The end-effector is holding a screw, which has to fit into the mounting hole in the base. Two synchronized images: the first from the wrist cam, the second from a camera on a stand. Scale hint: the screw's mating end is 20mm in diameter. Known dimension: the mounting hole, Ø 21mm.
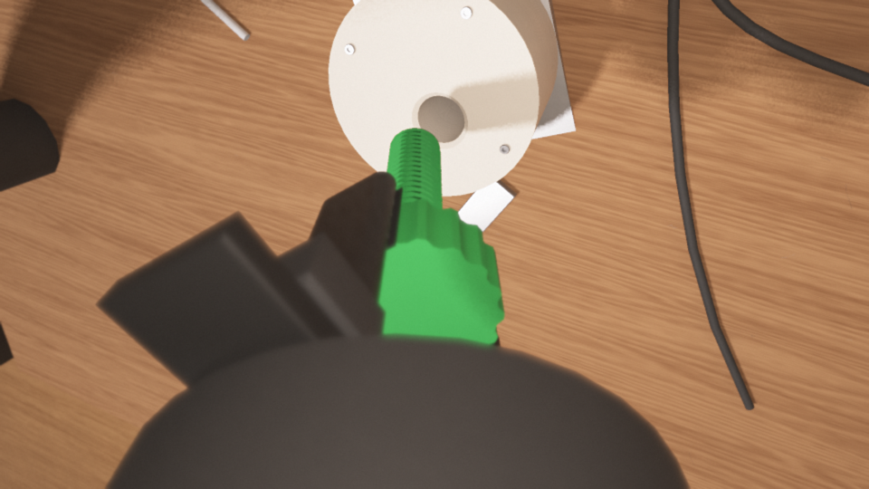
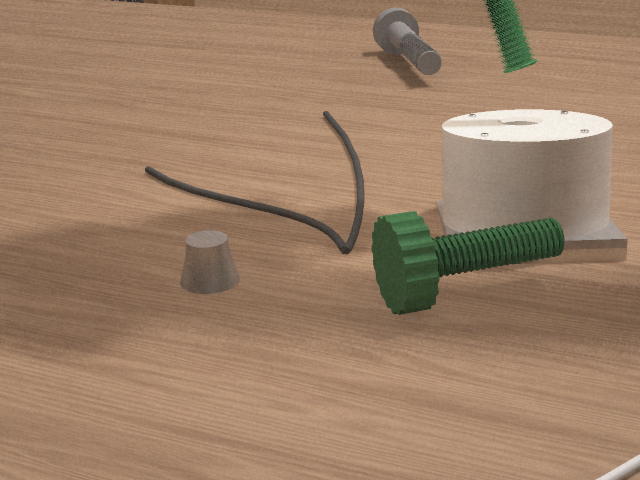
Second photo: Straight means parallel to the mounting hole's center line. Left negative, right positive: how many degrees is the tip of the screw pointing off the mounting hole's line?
18.3°
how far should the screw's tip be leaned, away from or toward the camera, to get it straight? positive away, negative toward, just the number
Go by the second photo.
+4.8°
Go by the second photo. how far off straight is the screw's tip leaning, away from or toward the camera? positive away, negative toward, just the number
-4.8°
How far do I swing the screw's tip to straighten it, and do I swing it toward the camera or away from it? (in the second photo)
4.8°, away from the camera
